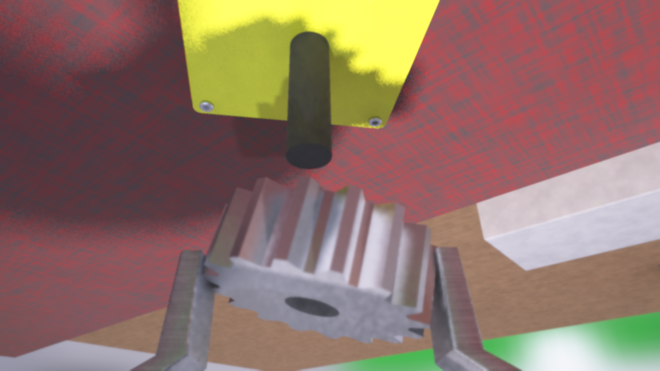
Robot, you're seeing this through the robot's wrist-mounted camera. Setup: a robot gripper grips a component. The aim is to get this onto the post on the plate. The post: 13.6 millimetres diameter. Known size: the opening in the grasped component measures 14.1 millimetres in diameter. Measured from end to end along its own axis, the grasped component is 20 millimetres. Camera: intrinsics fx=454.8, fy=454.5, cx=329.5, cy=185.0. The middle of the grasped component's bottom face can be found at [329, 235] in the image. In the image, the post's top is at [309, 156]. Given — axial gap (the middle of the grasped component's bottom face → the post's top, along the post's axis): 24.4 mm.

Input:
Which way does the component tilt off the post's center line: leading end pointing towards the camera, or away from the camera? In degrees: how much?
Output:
Away, 0.1°

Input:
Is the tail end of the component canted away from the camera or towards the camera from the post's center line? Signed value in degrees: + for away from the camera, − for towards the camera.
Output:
-0.1

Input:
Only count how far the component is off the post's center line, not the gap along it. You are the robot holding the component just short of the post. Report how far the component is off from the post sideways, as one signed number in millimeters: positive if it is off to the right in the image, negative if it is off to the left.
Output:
+5.5 mm

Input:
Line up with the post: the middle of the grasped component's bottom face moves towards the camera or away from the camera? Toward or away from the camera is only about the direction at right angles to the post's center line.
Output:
Towards

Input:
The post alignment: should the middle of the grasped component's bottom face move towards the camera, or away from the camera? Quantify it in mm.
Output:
Towards, 2.3 mm

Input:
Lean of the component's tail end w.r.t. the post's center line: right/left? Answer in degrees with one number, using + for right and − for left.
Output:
-13.7

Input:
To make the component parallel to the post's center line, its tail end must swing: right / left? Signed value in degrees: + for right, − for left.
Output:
+13.7

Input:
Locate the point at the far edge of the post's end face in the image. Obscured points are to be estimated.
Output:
[309, 169]

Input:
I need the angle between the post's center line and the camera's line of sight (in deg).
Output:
55.5°

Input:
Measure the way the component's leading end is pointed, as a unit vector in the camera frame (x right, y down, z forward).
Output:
[0.22, -0.84, 0.51]

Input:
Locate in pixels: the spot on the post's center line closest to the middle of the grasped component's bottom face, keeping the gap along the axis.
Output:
[308, 232]

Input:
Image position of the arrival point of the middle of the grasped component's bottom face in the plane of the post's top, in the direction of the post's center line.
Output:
[327, 160]
